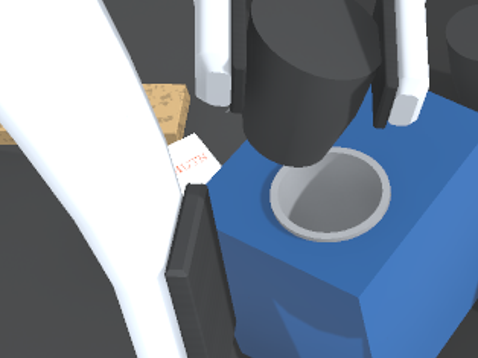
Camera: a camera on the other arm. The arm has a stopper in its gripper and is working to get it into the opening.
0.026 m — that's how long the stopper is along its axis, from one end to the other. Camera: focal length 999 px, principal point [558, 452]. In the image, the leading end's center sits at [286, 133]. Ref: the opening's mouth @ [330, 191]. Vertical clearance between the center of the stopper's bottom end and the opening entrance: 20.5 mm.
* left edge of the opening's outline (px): [278, 201]
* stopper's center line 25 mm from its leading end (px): [318, 32]
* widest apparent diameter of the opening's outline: 105 px
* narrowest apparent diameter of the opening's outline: 79 px
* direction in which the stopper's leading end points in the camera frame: [-0.43, 0.44, 0.79]
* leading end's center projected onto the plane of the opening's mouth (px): [305, 205]
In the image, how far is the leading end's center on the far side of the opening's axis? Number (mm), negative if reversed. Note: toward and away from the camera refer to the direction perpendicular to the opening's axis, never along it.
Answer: -2
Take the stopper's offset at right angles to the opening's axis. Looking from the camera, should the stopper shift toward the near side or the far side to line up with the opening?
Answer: Far side
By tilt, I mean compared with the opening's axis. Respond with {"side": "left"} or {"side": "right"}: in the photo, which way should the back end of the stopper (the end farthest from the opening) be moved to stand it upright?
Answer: {"side": "left"}
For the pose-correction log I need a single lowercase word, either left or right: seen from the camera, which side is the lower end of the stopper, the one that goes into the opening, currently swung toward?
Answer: left
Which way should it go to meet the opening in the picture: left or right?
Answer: Right
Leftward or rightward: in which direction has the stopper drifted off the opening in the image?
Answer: Leftward
